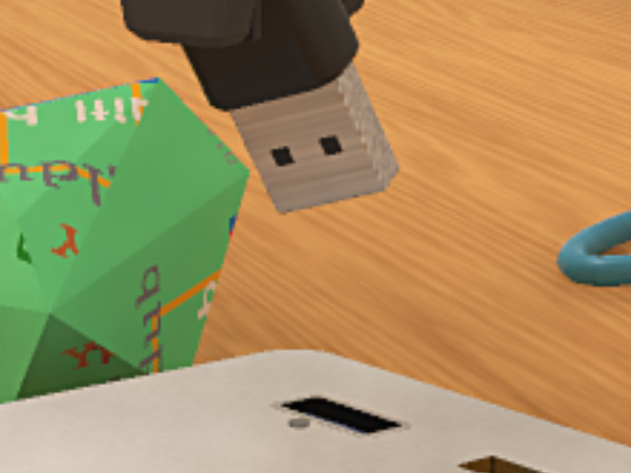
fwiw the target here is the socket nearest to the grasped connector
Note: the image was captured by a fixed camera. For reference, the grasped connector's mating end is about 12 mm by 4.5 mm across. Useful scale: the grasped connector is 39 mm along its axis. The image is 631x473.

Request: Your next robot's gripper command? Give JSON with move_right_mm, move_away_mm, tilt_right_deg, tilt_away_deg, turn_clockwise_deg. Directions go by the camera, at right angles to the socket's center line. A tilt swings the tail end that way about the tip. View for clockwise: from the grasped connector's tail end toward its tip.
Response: {"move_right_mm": 0.5, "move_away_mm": -2.4, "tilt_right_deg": 24, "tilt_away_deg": 12, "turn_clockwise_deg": 24}

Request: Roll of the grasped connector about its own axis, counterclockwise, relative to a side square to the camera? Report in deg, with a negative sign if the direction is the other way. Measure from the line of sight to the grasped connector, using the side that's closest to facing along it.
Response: -31

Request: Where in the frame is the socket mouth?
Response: (340,415)

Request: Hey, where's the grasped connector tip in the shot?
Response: (339,192)

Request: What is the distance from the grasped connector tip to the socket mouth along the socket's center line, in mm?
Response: 21.4 mm

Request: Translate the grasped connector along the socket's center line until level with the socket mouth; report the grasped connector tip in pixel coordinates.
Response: (335,408)

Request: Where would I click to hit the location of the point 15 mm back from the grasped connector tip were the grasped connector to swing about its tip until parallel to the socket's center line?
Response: (342,31)

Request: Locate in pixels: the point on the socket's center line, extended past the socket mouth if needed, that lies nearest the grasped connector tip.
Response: (344,197)

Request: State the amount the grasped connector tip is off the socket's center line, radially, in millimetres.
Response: 2.4 mm
